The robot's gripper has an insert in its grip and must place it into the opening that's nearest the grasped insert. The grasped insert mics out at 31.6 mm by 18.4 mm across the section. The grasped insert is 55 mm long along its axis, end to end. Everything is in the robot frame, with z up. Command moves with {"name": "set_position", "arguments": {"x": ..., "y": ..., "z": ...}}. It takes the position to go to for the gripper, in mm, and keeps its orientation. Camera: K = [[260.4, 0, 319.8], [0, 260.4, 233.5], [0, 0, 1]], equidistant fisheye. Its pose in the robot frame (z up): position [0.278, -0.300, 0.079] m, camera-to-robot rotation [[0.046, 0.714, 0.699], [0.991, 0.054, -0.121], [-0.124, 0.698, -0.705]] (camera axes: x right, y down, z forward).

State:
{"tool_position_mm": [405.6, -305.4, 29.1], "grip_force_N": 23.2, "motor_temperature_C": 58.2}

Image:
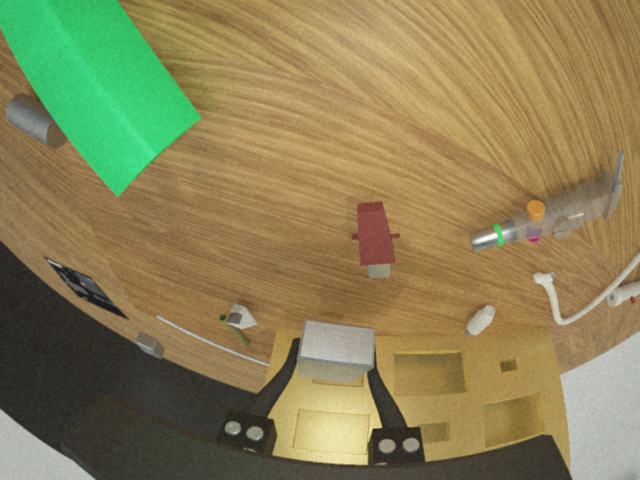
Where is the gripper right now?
[405.6, -305.4, 29.1]
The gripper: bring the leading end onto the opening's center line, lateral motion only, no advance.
{"name": "set_position", "arguments": {"x": 405.6, "y": -297.7, "z": 25.4}}
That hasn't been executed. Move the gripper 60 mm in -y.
{"name": "set_position", "arguments": {"x": 405.6, "y": -365.4, "z": 29.1}}
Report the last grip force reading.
23.2 N
